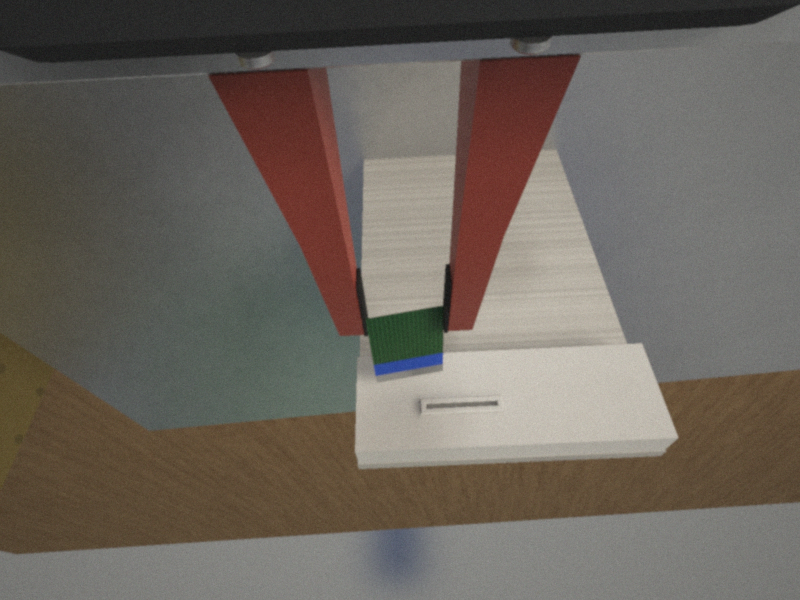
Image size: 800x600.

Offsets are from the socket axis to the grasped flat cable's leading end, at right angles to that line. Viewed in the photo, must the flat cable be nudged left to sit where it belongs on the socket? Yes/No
No

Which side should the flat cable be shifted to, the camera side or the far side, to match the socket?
The camera side, 7.1 mm.

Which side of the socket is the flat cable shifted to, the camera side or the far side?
The far side, 7.1 mm.

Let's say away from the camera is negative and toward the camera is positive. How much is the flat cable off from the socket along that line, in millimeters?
-7.1 mm

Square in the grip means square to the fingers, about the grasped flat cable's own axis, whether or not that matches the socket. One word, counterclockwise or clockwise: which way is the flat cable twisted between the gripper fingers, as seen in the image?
counterclockwise

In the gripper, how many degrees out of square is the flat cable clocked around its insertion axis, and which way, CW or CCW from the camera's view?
8° CCW

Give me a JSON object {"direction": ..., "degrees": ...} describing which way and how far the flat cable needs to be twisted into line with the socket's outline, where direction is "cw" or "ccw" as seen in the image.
{"direction": "cw", "degrees": 8}

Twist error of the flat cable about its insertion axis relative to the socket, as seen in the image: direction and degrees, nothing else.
counterclockwise 8°

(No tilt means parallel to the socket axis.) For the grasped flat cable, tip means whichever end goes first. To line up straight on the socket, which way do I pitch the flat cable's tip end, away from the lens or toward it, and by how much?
Away from the lens, 5°

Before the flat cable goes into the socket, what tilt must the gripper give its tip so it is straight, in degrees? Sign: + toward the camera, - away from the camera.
-5°

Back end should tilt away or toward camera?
toward

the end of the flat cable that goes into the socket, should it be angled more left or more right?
left
